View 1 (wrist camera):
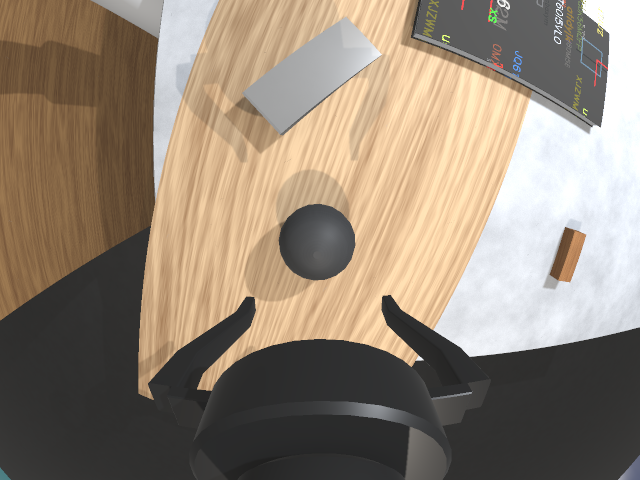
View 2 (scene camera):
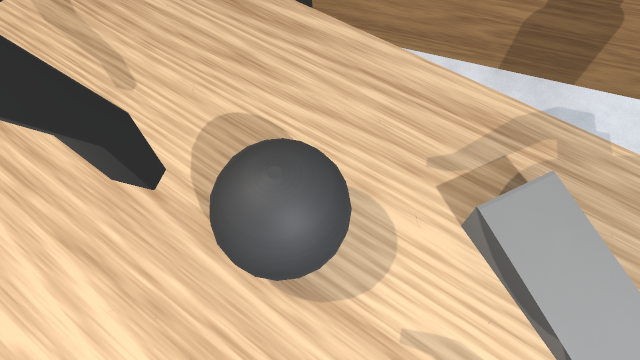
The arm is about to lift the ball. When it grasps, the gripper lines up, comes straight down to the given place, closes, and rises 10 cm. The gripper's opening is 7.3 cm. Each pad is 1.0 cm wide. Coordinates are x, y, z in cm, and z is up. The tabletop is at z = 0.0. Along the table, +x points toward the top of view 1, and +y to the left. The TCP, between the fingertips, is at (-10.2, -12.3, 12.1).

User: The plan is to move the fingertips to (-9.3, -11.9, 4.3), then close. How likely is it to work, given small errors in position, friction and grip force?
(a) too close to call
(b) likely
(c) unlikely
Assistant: a

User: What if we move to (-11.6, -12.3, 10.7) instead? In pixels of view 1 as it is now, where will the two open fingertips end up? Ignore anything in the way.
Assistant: (260, 312) and (375, 311)

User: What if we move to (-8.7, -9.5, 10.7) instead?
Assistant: (214, 270) and (333, 270)

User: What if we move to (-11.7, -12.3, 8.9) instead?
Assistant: (265, 301) and (371, 300)

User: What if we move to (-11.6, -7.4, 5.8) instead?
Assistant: (211, 280) and (302, 280)
